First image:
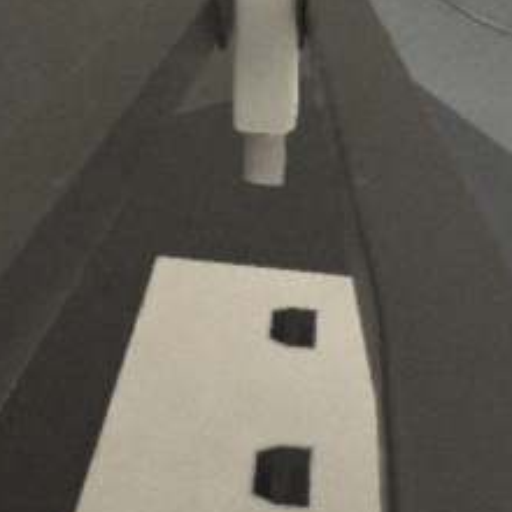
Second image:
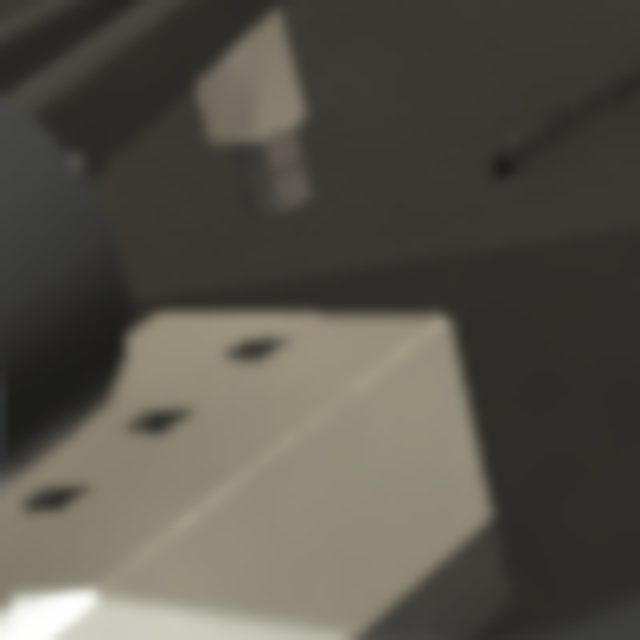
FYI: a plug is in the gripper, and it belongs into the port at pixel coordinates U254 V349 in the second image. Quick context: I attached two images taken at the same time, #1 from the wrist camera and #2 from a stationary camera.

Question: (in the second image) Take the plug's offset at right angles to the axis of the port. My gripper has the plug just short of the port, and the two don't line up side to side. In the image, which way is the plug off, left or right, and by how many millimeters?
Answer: Right, 7.8 mm

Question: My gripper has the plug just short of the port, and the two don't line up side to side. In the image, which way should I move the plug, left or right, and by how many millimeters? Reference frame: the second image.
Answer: Left, 7.8 mm

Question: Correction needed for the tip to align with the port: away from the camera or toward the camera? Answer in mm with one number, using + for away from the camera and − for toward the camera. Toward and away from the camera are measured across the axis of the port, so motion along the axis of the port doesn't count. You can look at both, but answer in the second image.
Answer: -24.7

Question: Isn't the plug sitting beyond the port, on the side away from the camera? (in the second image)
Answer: Yes

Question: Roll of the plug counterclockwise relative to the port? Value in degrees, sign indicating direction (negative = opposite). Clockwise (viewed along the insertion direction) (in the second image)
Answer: 0

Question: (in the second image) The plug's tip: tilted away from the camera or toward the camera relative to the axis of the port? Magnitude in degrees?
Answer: Toward, 7 degrees

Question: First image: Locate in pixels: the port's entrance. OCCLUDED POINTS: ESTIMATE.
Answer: (293, 326)

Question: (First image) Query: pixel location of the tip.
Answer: (265, 174)

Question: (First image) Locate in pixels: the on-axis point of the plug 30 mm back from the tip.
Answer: (267, 27)

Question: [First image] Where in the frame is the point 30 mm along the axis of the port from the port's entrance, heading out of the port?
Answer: (315, 180)

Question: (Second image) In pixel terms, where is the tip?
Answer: (277, 208)

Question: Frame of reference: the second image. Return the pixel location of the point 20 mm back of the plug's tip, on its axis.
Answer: (245, 80)

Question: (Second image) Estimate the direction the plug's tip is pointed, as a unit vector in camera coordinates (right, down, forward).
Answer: [0.25, 0.97, 0.08]

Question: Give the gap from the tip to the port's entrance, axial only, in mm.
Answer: 12.2 mm

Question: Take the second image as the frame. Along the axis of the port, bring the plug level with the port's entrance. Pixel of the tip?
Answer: (294, 284)

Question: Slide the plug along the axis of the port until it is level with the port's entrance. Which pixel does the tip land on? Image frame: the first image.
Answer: (259, 225)

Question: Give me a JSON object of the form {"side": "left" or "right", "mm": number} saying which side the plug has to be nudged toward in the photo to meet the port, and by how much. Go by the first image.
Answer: {"side": "right", "mm": 8.6}

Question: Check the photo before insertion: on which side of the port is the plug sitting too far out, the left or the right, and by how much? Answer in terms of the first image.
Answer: The left, 8.6 mm

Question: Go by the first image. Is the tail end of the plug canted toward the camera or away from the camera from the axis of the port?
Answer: Away

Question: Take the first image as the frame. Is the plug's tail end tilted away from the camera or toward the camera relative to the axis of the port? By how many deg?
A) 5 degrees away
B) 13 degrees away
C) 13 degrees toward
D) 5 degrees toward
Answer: A
